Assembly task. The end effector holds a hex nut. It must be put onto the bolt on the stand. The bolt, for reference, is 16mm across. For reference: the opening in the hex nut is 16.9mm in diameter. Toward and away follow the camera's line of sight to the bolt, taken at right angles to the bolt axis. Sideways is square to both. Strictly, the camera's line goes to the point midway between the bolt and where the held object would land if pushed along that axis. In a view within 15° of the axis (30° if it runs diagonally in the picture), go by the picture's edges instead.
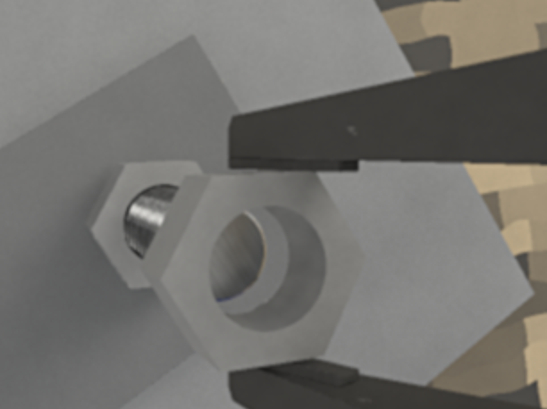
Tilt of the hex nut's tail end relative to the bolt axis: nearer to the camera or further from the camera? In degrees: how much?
1° further
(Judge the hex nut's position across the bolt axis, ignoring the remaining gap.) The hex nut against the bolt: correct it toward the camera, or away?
toward the camera
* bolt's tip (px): (220, 252)
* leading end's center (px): (236, 257)
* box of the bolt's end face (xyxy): [174, 206, 264, 299]
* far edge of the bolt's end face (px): (259, 272)
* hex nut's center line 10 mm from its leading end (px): (260, 265)
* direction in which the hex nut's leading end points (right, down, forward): [-0.38, 0.03, 0.93]
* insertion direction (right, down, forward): [-0.34, 0.00, 0.94]
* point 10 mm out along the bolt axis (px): (238, 262)
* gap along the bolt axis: 4.6 mm
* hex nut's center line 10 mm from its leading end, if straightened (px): (257, 267)
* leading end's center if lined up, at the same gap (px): (228, 256)
